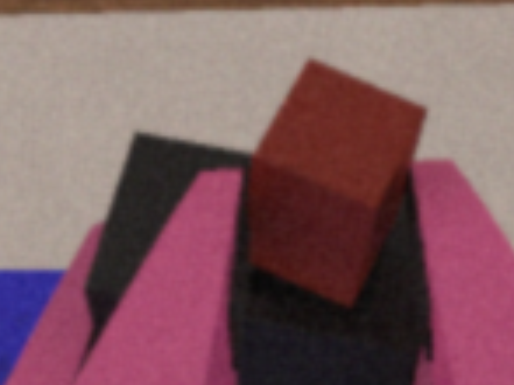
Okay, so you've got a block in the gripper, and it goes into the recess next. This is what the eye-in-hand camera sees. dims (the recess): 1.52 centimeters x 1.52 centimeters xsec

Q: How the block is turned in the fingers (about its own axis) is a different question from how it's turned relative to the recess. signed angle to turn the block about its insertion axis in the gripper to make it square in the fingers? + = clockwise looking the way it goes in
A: -26°

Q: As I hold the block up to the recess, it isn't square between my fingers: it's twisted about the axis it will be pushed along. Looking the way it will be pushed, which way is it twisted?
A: Clockwise

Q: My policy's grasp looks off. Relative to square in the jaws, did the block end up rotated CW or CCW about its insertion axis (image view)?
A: CW

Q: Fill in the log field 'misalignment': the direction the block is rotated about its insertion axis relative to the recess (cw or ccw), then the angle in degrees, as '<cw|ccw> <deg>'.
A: cw 13

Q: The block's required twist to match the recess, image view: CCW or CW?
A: CCW

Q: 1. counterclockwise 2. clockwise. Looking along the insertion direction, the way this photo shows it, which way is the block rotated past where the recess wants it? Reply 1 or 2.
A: 2

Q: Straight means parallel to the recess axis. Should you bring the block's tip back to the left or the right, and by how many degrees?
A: The right, 4°

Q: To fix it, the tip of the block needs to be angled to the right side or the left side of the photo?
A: It needs to be angled to the right side.

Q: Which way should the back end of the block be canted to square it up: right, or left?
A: It should be canted left.
